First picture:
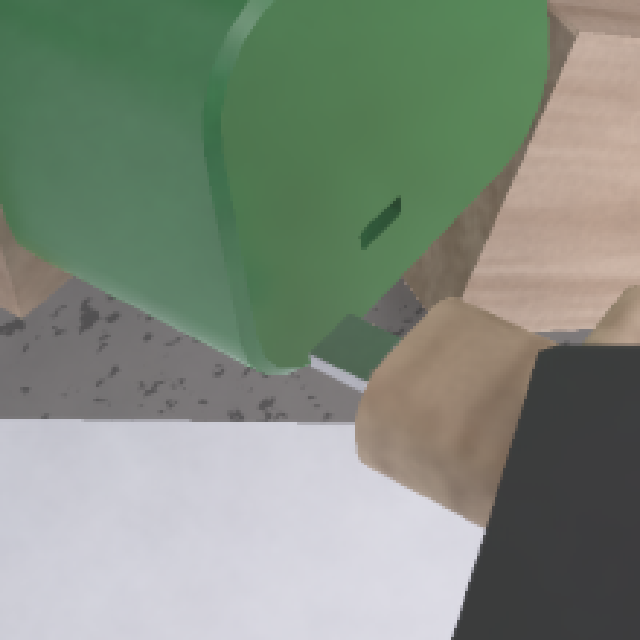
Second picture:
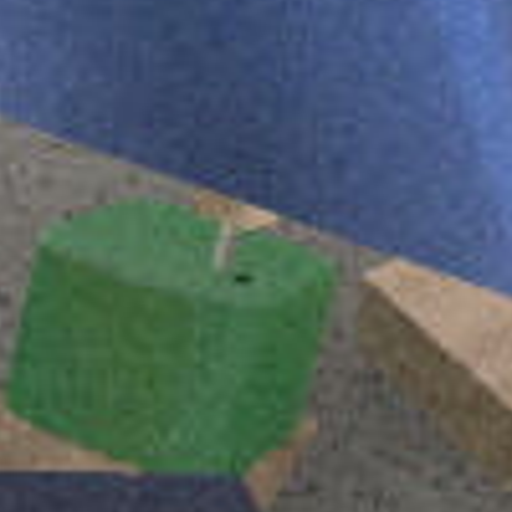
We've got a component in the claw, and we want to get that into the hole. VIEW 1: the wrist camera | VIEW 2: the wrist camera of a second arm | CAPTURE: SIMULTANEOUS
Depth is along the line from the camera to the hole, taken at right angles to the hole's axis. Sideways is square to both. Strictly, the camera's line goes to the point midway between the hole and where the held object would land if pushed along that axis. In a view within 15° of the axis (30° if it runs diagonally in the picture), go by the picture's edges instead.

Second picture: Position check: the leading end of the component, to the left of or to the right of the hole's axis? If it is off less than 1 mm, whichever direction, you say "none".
left

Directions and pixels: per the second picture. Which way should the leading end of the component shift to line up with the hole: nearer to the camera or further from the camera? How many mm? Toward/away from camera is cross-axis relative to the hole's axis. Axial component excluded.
further, 8.3 mm

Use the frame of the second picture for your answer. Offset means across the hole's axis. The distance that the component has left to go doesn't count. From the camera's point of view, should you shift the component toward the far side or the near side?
The far side

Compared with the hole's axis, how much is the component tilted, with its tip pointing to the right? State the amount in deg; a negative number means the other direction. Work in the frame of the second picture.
0
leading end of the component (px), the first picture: (330, 339)
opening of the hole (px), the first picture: (381, 222)
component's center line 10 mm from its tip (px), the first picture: (472, 409)
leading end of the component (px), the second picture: (222, 268)
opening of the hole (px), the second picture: (242, 278)
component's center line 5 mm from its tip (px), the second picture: (233, 222)
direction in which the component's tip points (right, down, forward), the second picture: [-0.22, 0.91, 0.35]
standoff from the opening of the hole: 3.0 mm
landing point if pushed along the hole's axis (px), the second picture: (215, 295)
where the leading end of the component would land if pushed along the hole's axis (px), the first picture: (290, 319)
